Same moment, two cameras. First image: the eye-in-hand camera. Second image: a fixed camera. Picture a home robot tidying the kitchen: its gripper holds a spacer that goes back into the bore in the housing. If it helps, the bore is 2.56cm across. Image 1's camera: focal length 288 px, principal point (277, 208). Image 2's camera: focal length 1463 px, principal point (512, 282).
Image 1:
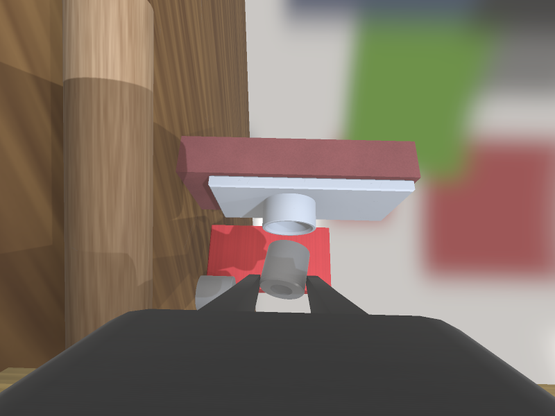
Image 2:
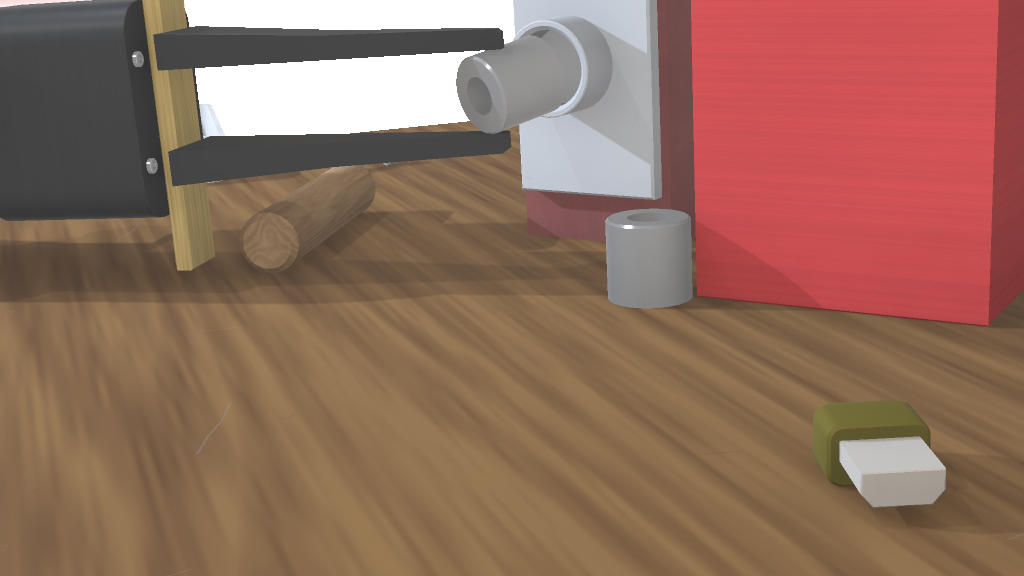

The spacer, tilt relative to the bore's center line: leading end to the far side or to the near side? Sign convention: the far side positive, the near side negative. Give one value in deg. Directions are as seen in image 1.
19

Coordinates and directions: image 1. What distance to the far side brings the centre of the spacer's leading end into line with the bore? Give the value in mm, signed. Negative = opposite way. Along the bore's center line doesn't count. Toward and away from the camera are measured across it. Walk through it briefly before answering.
Image 1: leading end at (288, 251), bore at (289, 228)
Image 2: leading end at (539, 74), bore at (545, 69)
Let g be the gap along the axis, d the offset away from image 1's camera, and s the offset to the right in image 1
s ≈ 0.0 mm
In image 1 it looks 13.8 mm out along the axis: 0.96 g + 0.28 d = 13.8
In image 2 it looks 2.3 mm out along the axis: 0.55 g - 0.82 d - 0.14 s = 2.3
Solving: g = 12.7 mm, d = 5.7 mm
=> -5.7

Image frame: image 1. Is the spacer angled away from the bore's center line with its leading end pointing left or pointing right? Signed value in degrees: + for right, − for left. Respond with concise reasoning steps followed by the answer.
Leading end at (288, 251)
20 mm back along its center line: (282, 282)
If it were straight, that would be at (288, 286)
The difference has a component of 5.7 px left
At about 1.77 px/mm, that's 5.7 / 1.77 = 3.2 mm
Its back end leans asin(3.2 / 20) = 9° that way, so its leading end points right
=> 9
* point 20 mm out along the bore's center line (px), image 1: (288, 262)
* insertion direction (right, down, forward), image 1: [0.02, -0.94, 0.35]
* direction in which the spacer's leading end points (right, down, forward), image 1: [0.19, -0.76, 0.62]
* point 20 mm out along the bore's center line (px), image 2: (511, 77)
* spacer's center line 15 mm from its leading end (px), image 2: (502, 87)
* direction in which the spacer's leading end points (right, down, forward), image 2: [0.77, -0.36, 0.52]
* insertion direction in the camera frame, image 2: [0.56, -0.24, 0.80]
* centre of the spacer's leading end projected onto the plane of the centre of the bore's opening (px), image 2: (560, 69)
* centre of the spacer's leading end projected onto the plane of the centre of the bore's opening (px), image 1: (289, 231)

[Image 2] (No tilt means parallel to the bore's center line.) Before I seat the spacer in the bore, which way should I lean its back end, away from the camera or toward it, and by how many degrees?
Toward the camera, by 20 degrees.
